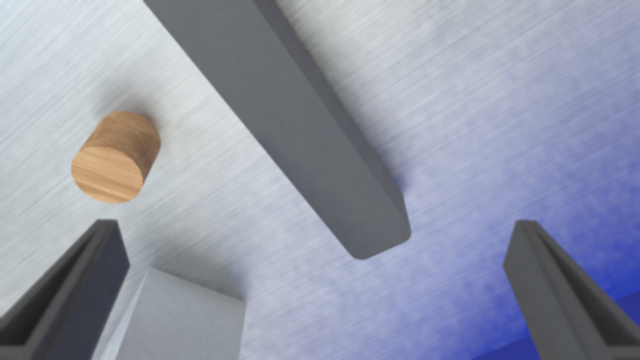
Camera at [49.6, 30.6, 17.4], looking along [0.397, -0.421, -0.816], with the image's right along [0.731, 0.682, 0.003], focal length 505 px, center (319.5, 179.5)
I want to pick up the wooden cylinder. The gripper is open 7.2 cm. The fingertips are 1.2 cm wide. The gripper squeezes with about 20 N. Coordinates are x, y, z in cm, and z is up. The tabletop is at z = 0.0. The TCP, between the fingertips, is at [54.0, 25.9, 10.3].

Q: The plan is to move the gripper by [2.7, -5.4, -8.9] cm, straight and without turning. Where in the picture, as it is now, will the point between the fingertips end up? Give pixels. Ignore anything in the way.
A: [274, 200]

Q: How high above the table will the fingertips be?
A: 1.5 cm

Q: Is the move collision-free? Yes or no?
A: No
